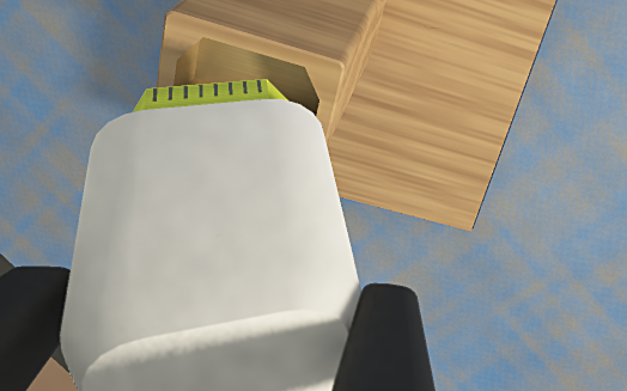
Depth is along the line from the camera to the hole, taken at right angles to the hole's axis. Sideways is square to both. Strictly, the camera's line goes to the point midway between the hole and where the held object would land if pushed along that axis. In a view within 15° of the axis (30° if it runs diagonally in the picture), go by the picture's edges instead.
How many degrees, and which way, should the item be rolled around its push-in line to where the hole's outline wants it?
14.0° clockwise.
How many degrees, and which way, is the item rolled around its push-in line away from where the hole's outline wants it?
14.0° counterclockwise.
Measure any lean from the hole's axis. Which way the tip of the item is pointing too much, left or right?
It points too much to the left.
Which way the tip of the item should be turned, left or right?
It should be turned to the right.
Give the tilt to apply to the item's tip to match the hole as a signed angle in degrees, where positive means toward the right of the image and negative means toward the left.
+19.6°
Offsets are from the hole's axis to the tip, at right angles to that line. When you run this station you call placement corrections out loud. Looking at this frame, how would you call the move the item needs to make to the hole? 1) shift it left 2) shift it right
2
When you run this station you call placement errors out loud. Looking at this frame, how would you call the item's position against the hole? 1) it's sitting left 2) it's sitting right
1
